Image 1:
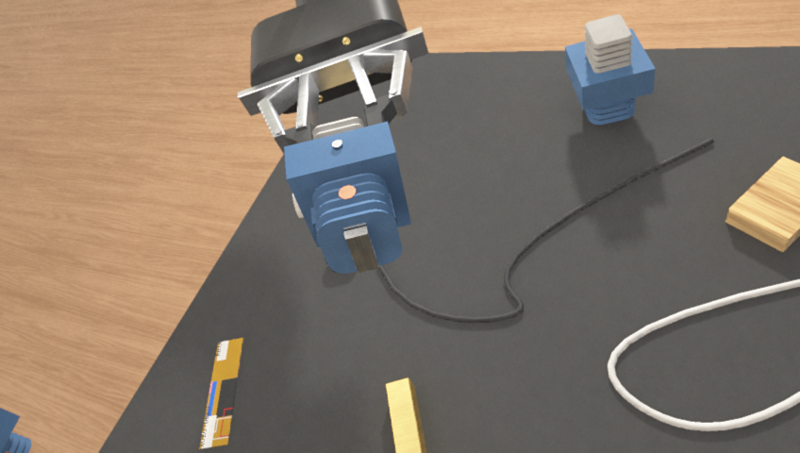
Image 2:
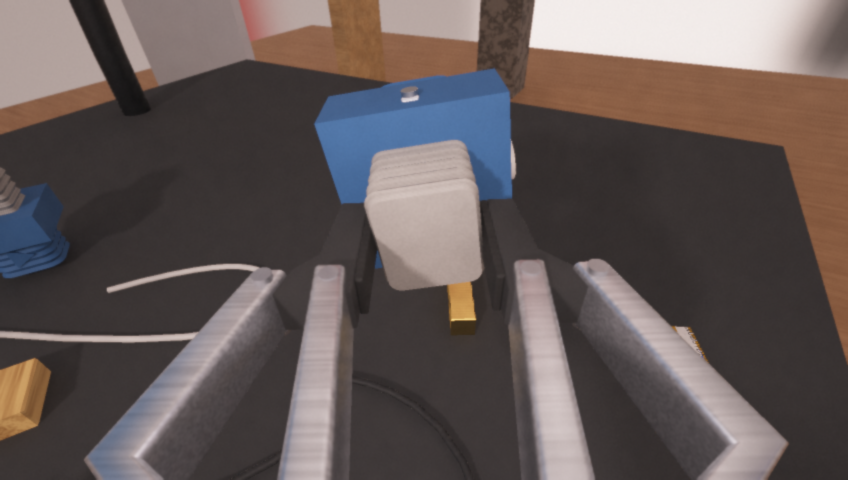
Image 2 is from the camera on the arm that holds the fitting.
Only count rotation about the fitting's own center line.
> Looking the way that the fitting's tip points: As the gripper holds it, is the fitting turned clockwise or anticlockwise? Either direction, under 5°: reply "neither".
anticlockwise
